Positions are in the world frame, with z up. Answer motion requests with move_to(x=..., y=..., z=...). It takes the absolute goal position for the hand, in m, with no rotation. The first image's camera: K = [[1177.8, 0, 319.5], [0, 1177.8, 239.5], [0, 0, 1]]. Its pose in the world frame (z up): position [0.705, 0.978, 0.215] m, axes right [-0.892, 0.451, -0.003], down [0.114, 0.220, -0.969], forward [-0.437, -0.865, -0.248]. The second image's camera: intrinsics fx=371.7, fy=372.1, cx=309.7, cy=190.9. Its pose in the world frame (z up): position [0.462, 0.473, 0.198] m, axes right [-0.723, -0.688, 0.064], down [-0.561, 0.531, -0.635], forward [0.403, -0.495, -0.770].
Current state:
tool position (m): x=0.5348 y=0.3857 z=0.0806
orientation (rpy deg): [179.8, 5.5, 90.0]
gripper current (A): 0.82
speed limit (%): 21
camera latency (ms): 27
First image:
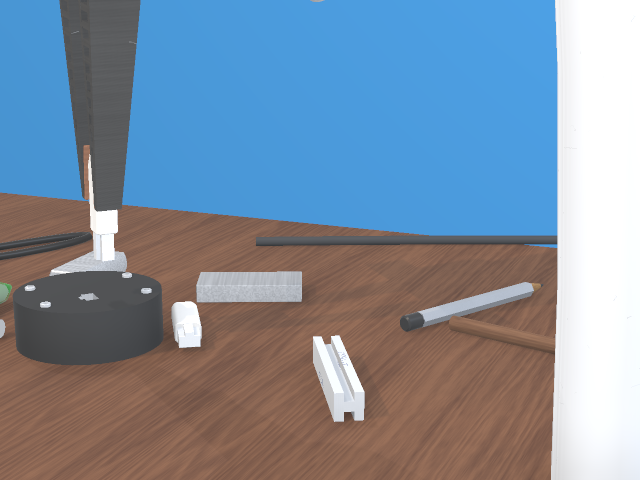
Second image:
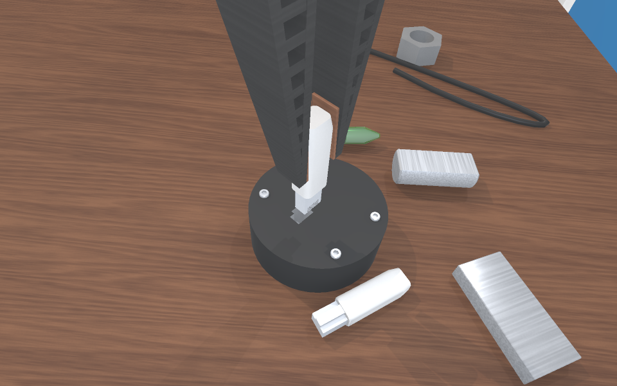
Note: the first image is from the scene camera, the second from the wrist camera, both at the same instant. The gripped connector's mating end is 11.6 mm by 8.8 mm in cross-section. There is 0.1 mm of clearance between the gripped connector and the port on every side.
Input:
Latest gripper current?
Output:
0.82 A
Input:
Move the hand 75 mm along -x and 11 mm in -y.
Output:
move_to(x=0.4598, y=0.3747, z=0.0806)
